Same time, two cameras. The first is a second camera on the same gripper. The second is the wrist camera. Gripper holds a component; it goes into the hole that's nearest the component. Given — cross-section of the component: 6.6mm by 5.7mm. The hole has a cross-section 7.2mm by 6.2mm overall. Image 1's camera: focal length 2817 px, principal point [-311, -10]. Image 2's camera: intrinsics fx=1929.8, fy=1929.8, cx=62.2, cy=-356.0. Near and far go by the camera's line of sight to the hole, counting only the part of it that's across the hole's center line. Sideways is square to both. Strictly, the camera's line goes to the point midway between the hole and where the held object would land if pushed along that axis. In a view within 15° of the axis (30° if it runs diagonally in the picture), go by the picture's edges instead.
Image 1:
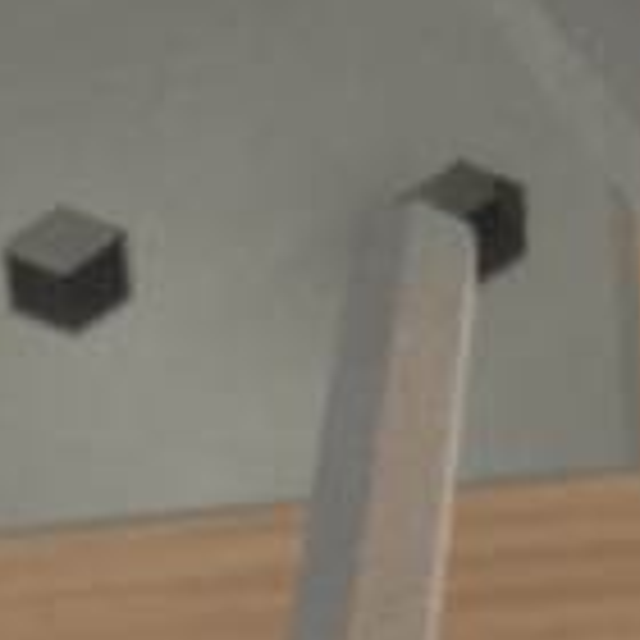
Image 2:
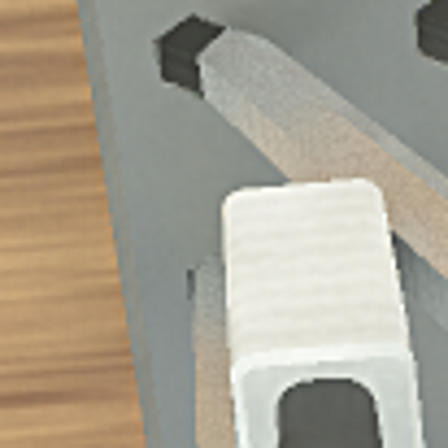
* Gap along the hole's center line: 1.9 mm
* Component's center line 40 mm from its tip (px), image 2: [431, 235]
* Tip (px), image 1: [417, 246]

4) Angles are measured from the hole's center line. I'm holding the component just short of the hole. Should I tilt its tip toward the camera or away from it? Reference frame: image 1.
Away from the camera.
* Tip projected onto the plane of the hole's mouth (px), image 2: [233, 54]
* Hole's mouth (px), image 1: [465, 227]
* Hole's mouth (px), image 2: [198, 57]
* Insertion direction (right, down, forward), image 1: [0.05, -0.30, 0.95]
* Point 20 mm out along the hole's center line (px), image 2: [203, 201]

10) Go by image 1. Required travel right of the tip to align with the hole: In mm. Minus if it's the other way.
2.6
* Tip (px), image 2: [234, 66]
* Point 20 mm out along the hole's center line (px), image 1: [560, 395]
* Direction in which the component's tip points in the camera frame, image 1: [0.29, -0.52, 0.80]
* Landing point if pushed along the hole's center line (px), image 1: [410, 232]
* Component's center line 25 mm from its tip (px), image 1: [369, 586]
